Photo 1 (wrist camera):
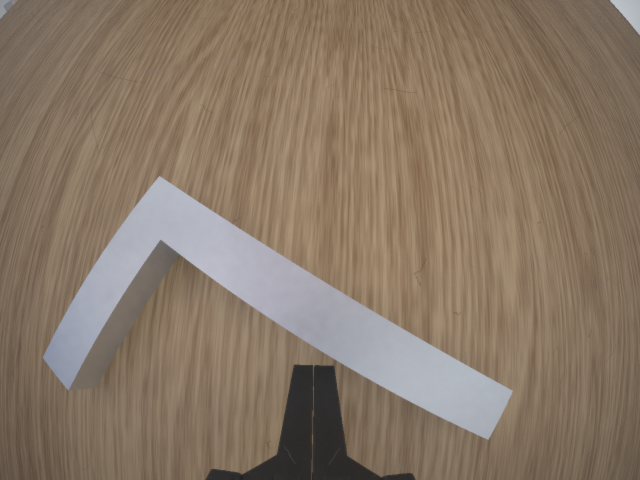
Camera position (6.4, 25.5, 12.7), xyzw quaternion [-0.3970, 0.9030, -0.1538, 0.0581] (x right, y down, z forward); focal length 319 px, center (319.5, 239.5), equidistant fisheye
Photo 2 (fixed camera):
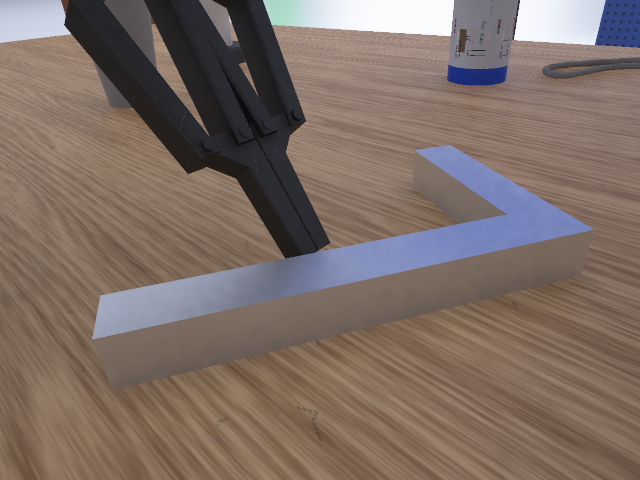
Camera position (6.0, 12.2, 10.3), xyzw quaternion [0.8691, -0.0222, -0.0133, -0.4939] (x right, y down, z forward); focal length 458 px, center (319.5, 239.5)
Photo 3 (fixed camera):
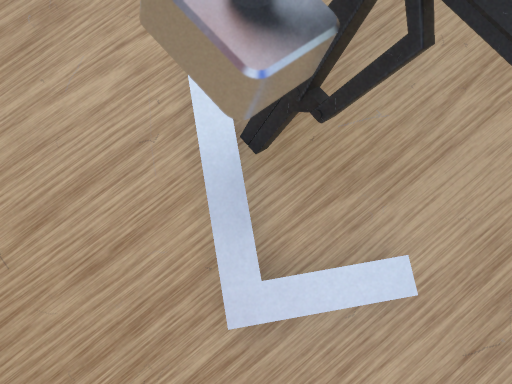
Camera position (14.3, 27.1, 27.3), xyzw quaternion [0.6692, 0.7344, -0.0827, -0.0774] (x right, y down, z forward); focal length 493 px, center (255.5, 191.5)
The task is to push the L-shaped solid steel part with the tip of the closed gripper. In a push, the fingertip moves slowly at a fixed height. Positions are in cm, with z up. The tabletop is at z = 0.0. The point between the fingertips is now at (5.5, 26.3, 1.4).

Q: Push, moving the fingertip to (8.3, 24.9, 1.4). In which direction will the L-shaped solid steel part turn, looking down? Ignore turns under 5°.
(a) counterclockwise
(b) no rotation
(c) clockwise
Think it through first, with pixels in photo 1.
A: The push goes from (313, 376) to (290, 292).
In photo 1, it goes mostly up.
The center of mass is at (237, 312).
The push's line passes right of the center of mass.
Pushing up, right of the center of mass, turns it counterclockwise.
Answer: a
